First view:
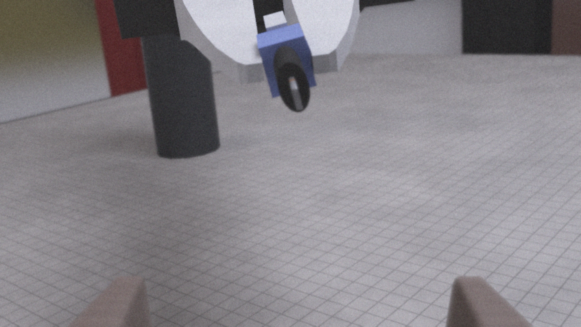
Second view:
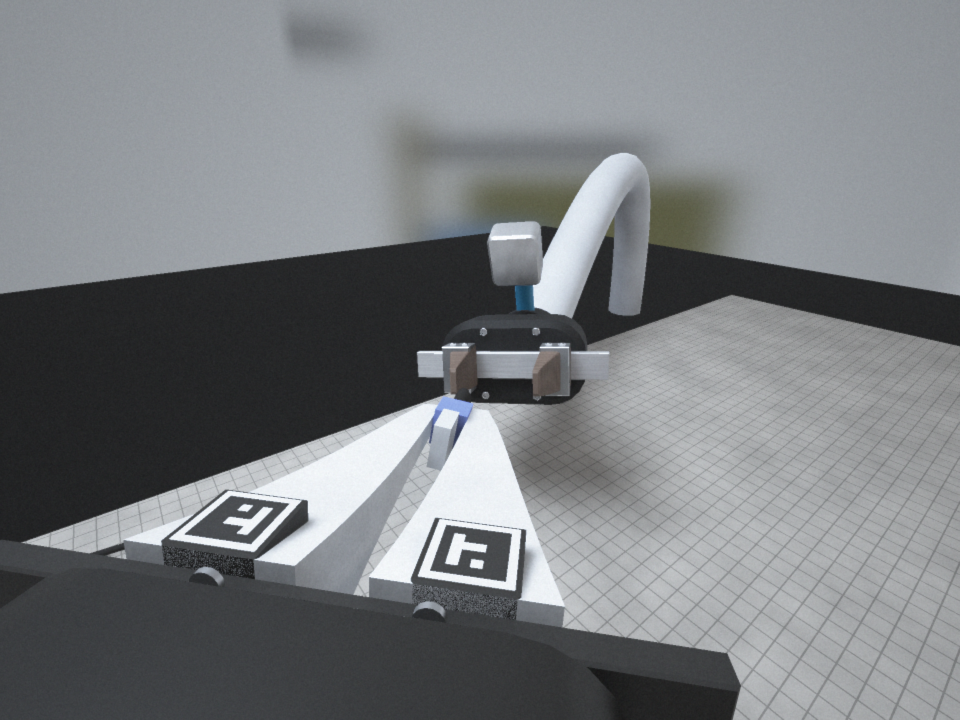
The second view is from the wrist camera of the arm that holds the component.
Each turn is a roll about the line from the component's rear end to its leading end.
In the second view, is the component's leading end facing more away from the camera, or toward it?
away
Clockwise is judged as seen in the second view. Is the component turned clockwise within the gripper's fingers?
yes
